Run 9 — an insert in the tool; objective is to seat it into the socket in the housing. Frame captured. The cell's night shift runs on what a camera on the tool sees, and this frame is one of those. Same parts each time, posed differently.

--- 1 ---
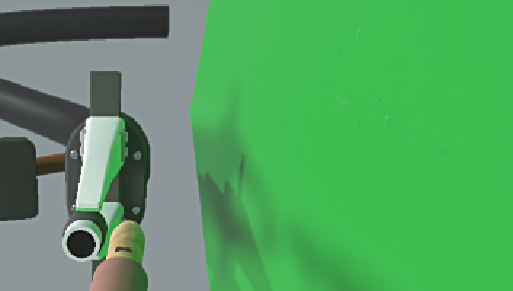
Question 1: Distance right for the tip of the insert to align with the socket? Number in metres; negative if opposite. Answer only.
-0.018
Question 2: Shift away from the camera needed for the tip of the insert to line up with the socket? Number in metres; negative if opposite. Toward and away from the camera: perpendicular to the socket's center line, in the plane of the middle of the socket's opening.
0.010
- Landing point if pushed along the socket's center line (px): (129, 231)

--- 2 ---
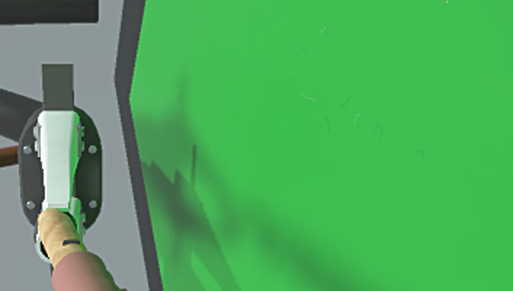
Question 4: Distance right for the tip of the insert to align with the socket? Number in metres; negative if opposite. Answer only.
0.002
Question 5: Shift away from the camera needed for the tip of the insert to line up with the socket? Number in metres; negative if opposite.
0.011
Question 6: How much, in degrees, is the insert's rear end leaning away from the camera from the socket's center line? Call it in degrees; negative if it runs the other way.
1
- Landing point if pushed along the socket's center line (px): (51, 219)

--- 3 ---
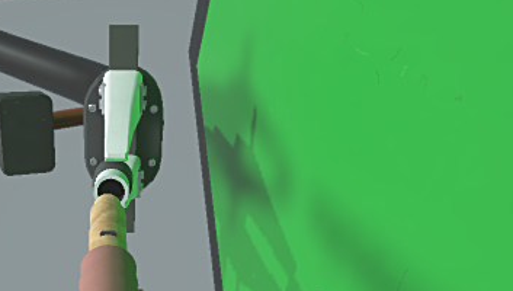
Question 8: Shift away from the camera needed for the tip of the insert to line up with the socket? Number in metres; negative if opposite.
0.002
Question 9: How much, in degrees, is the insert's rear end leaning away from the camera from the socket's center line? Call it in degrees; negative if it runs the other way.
3
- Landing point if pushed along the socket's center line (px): (111, 187)

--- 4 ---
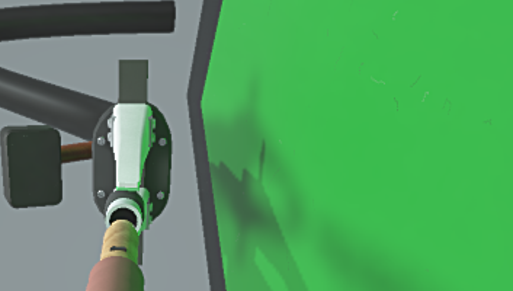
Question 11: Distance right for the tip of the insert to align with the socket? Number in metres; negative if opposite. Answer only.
0.000
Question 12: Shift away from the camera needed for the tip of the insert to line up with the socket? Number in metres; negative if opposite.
0.000
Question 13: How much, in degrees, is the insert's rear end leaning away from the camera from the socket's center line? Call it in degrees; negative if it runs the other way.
0
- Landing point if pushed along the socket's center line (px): (123, 221)

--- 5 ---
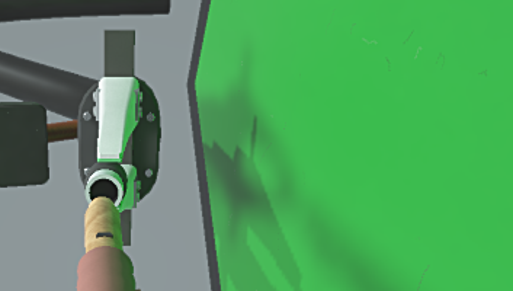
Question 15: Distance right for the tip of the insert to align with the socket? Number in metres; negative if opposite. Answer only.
-0.001
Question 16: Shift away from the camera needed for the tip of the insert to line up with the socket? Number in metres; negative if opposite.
-0.004
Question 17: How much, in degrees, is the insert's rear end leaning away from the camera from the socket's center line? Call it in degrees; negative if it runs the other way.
4
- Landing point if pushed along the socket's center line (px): (103, 202)
